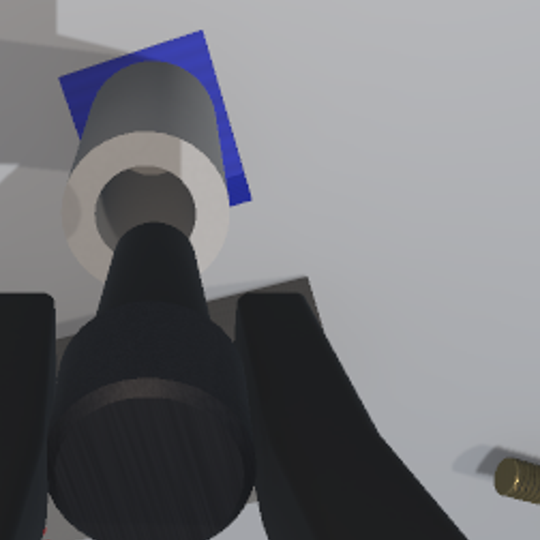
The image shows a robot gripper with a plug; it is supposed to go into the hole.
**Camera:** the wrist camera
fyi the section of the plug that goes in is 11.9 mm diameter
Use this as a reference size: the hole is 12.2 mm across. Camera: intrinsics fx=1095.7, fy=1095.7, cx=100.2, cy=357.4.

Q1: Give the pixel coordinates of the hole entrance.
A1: (145, 215)
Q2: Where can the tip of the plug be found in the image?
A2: (154, 260)
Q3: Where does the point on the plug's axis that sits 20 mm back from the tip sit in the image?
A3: (152, 347)
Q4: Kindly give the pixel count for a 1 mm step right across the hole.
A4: 8.3
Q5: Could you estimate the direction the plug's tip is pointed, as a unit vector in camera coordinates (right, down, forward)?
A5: [0.05, -0.49, 0.87]
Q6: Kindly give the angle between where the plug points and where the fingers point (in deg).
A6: 3
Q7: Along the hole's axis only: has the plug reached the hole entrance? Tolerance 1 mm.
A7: no
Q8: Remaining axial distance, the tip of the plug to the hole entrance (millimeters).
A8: 12.8 mm
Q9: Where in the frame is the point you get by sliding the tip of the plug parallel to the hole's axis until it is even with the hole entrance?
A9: (155, 224)
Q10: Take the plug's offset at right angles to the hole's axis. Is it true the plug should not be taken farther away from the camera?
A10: Yes
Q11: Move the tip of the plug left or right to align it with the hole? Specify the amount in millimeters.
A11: 1.4 mm left
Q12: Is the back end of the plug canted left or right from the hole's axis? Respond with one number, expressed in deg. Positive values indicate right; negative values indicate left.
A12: 1
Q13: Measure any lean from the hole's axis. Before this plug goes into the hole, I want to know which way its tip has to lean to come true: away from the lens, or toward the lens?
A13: Away from the lens
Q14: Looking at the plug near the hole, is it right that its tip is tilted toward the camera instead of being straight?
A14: Yes
